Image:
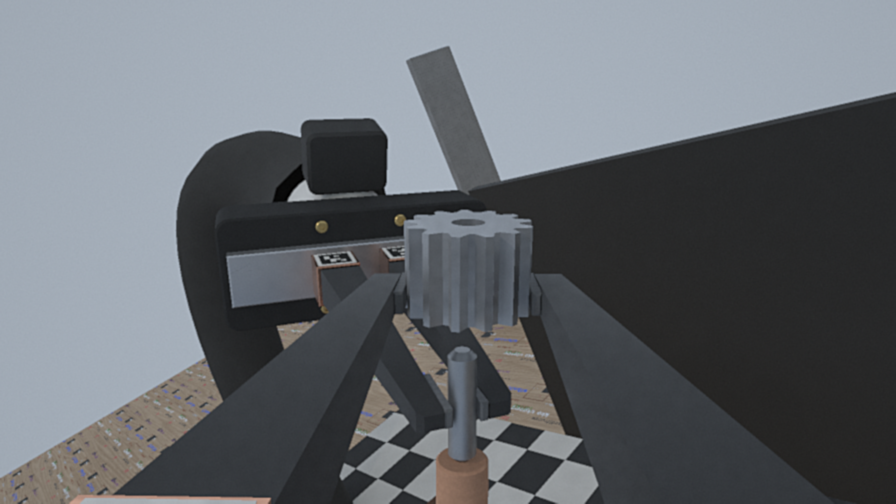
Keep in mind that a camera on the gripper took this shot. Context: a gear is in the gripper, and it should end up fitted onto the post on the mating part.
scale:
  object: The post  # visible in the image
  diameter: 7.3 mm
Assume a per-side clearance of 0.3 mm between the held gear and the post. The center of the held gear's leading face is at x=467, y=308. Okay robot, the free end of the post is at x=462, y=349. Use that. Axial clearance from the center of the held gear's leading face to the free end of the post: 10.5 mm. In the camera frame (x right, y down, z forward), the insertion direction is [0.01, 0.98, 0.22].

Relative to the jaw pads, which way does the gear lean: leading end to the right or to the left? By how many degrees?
0°

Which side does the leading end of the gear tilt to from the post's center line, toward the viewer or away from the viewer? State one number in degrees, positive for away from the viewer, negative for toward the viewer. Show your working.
Leading end at x=467, y=308
20 mm back along its center line: x=468, y=227
If it were straight, that would be at x=467, y=227
The difference has a component of 0.6 px toward the viewer
At about 0.76 px/mm, that's 0.6 / 0.76 = 0.8 mm
Its back end leans asin(0.8 / 20) = 2° that way, so its leading end points away from the viewer
Final answer: +2

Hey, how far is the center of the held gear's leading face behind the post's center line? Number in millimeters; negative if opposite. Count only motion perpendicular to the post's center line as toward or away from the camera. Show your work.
Leading end at x=467, y=308, post at x=462, y=349
Gap along the axis ≈ 10.5 mm
Pushed straight on, it lands at x=467, y=348
Its miss has a component of 0.9 px away from the viewer
Scale that way ≈ 1.56 px/mm
Offset = 0.9 / 1.56 = 0.6 mm
Final answer: +0.6

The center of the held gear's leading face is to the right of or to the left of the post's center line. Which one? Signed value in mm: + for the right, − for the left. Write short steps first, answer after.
Leading end at x=467, y=308, post at x=462, y=349
Gap along the axis ≈ 10.5 mm
Pushed straight on, it lands at x=467, y=348
Its miss has a component of 5.3 px to the right
Scale that way ≈ 4.06 px/mm
Offset = 5.3 / 4.06 = 1.3 mm
Final answer: +1.3

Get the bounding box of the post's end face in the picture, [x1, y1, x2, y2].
[454, 346, 469, 352]

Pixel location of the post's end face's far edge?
x=462, y=346
